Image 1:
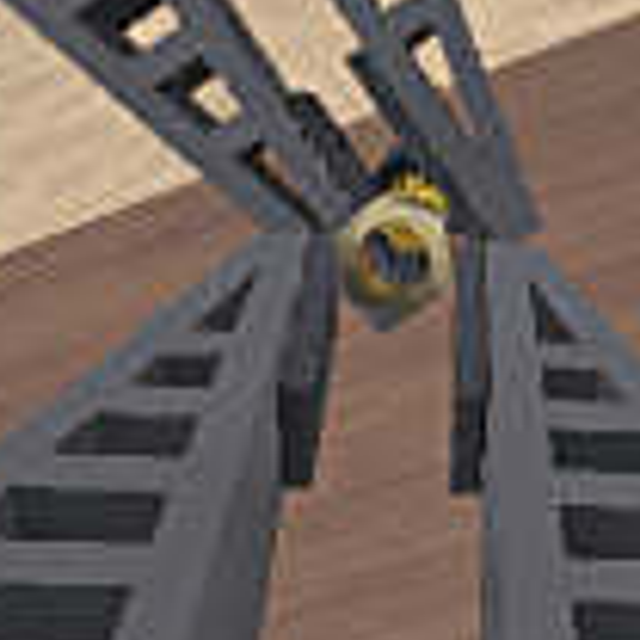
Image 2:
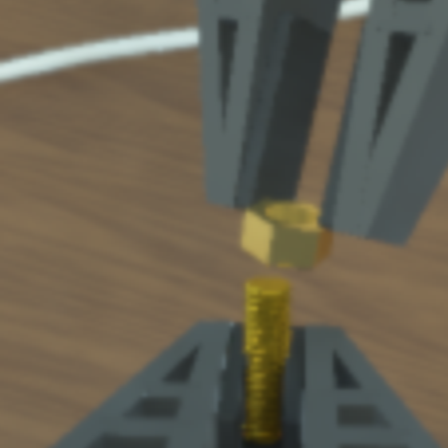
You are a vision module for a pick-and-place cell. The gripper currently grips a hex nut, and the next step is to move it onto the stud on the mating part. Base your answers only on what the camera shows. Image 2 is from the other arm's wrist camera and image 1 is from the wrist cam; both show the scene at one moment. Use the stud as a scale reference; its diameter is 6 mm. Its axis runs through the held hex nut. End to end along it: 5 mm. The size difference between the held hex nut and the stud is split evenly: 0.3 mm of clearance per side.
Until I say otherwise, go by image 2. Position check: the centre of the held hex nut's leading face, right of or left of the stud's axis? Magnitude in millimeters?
Right, 2.1 mm
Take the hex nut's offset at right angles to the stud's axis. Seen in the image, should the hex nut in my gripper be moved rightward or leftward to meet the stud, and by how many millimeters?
Leftward, 2.1 mm
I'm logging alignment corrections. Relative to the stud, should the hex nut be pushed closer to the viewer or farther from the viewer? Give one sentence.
It should be pushed closer to the viewer.
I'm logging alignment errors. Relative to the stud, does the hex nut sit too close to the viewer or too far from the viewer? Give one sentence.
It sits too far from the viewer.
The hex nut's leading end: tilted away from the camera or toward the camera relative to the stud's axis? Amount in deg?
Away, 5°
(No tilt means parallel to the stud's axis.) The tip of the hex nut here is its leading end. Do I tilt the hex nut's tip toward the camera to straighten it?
Yes.
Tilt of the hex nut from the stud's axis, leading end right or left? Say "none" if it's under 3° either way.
Left
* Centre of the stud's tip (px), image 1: [414, 221]
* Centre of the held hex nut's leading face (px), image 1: [404, 251]
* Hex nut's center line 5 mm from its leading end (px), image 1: [394, 258]
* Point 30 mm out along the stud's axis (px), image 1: [405, 264]
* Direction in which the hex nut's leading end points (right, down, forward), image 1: [0.12, -0.11, 0.99]
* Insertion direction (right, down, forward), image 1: [-0.03, -0.11, 0.99]
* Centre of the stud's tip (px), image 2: [268, 283]
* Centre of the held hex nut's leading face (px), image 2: [285, 253]
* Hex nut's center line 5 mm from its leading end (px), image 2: [291, 215]
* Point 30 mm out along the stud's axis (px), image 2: [272, 30]
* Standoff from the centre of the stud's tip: 3.5 mm
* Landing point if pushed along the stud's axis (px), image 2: [285, 280]
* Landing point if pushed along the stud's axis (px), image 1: [405, 246]
